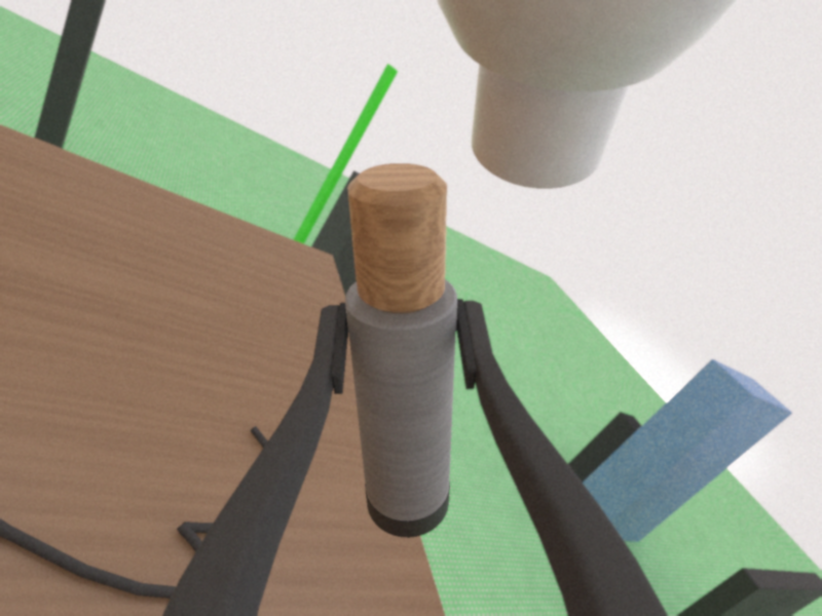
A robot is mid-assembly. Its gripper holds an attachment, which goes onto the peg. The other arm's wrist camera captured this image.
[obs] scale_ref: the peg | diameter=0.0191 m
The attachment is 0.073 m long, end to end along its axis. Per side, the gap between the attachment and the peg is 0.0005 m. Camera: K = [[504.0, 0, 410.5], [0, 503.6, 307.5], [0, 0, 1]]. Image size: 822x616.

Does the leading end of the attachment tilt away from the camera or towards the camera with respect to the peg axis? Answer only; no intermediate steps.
away
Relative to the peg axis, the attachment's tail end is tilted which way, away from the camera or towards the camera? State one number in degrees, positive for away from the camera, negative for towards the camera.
-21
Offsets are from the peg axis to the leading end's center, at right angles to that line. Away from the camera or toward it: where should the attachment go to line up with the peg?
Toward it
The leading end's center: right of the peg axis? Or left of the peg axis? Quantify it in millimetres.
right, 25.9 mm
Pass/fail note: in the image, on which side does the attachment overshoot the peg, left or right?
Right
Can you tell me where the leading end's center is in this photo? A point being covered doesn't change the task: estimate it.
(535, 145)
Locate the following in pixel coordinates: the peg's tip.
(397, 176)
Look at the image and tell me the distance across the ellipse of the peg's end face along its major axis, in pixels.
79 px
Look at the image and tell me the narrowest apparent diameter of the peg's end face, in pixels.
28 px
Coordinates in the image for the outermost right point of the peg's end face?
(437, 176)
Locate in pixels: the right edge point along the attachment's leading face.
(602, 148)
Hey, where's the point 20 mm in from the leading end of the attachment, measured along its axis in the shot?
(560, 39)
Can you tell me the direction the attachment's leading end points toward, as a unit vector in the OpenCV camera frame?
[0.01, 0.56, 0.83]
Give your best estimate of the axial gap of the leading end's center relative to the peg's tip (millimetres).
4.5 mm
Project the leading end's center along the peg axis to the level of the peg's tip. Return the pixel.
(533, 168)
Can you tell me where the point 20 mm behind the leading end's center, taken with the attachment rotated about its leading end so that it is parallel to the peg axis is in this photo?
(550, 24)
